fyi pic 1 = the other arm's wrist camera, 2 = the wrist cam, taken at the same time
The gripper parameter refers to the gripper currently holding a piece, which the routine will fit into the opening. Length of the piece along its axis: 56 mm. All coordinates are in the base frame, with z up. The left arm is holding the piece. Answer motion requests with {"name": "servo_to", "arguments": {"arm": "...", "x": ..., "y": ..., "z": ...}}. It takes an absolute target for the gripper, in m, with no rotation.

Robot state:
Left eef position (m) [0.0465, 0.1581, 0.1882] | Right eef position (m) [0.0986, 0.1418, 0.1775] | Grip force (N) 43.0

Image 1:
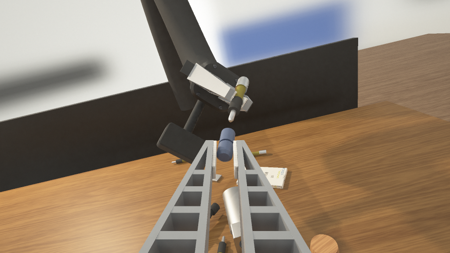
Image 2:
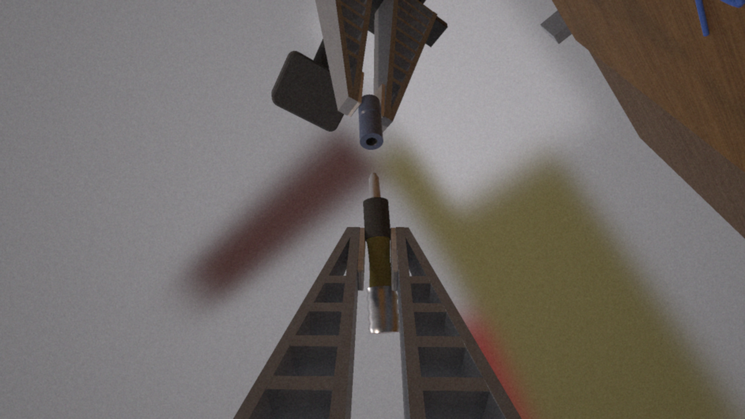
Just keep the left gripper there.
{"name": "servo_to", "arguments": {"arm": "left", "x": 0.0465, "y": 0.1581, "z": 0.1882}}
